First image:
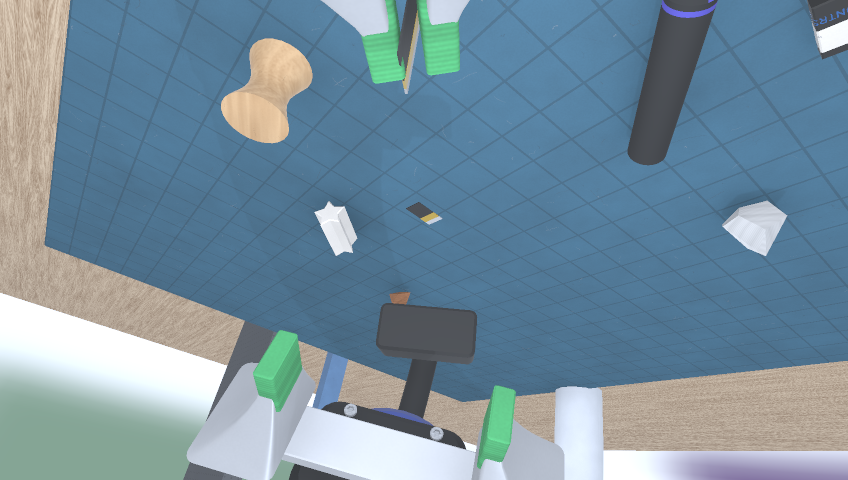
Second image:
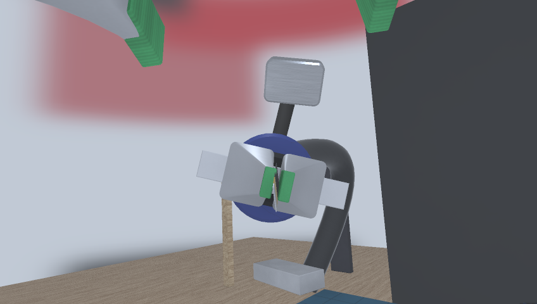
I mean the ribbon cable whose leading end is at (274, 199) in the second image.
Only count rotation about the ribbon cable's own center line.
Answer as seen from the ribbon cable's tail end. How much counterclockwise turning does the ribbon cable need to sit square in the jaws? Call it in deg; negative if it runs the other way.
19

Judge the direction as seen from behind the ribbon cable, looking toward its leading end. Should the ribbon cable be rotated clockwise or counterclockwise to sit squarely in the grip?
counterclockwise
